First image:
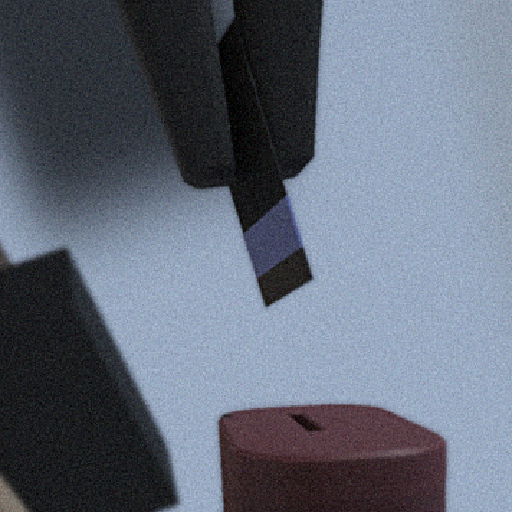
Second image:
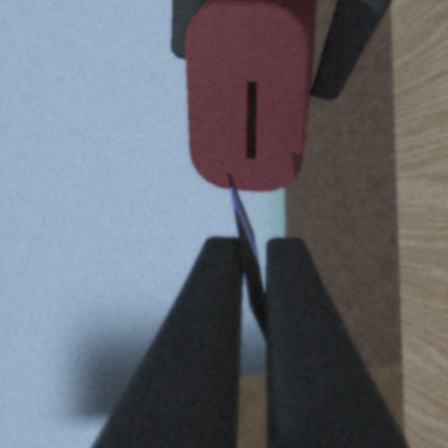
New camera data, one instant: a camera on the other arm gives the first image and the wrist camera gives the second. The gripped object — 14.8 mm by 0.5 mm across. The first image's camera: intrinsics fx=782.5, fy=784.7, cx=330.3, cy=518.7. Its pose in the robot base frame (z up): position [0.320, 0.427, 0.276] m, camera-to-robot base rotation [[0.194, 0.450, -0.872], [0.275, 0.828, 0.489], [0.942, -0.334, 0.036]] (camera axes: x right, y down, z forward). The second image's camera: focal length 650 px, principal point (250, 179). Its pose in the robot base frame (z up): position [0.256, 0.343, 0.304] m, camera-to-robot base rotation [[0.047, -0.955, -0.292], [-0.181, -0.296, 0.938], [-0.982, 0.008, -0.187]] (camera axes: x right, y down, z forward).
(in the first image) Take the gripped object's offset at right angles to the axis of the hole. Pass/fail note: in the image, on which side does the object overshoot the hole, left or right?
Left

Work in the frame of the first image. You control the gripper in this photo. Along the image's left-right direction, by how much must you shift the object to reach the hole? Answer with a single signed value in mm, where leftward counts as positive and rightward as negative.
-1.5 mm

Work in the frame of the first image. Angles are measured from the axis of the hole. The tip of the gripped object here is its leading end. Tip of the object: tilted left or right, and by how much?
Right by 15.4°

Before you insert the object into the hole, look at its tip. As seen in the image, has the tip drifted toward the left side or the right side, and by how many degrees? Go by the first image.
The right side, 15.4 degrees

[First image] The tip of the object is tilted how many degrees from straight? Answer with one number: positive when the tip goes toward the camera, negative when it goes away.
+6.5°

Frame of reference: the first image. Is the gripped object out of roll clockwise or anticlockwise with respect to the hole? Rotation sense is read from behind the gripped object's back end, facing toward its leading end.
anticlockwise

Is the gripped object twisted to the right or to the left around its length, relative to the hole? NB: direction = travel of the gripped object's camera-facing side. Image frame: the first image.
right

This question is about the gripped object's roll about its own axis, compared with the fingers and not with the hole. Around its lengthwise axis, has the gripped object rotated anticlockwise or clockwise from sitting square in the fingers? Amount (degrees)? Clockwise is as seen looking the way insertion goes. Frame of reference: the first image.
anticlockwise, 16.9°

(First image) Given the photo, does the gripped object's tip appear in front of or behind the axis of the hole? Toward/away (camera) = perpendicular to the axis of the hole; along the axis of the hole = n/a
behind

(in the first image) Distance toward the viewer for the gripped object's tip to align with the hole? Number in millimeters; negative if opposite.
9.3
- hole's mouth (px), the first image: (304, 420)
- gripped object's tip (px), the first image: (287, 294)
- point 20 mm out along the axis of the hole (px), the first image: (298, 248)
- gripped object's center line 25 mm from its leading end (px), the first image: (226, 94)
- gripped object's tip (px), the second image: (241, 203)
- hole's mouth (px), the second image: (251, 122)
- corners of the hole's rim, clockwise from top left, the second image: (247, 82), (256, 82), (255, 159), (247, 159)
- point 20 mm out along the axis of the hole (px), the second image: (237, 170)
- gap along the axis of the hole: 15.0 mm
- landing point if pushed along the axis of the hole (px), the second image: (251, 165)
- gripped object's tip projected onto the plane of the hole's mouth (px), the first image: (292, 411)
